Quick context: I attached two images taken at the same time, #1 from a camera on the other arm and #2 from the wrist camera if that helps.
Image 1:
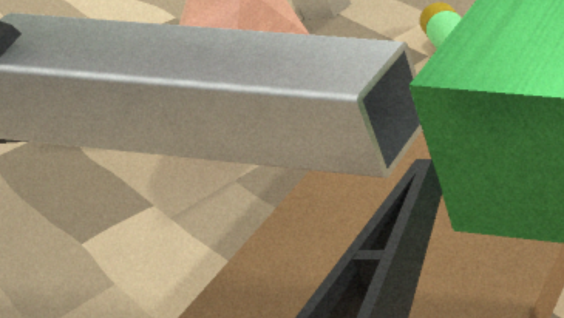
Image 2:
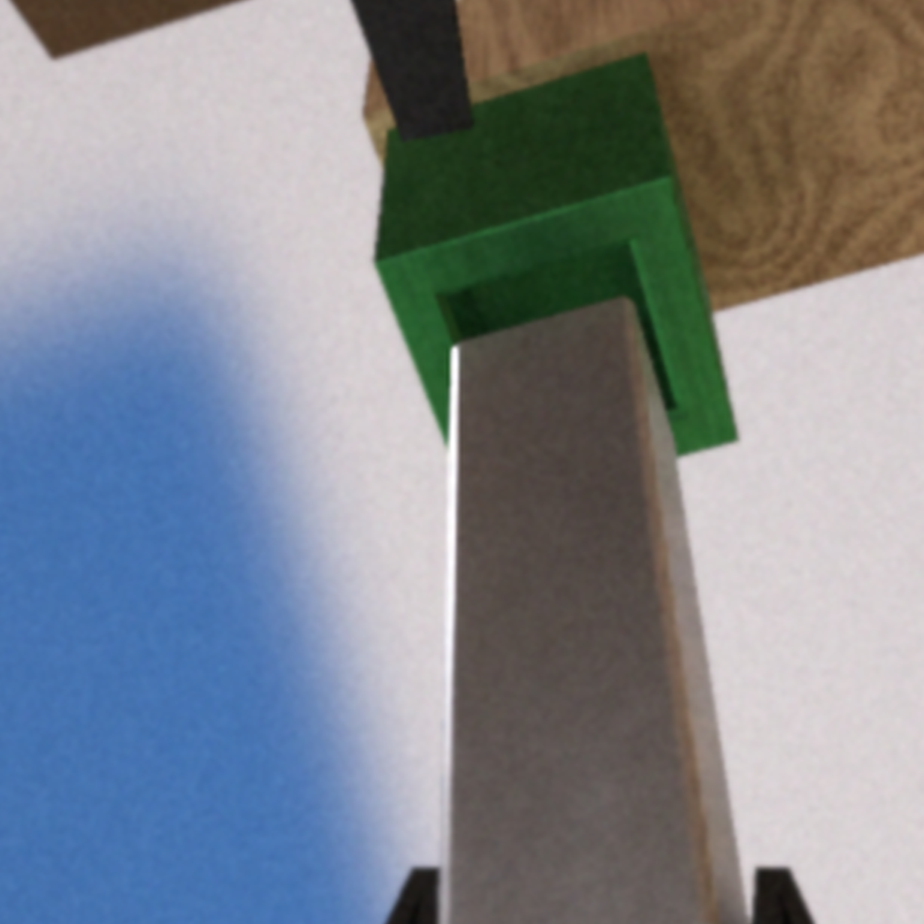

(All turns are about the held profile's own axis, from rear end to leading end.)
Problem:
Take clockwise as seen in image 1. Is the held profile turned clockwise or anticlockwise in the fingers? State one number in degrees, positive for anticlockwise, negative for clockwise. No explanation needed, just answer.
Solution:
-15
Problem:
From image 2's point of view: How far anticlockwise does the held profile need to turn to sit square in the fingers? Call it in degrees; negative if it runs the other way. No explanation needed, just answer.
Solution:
-15
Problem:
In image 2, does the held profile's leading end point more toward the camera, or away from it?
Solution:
away
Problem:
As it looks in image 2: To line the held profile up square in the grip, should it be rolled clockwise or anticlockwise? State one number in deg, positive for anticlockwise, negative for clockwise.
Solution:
-15
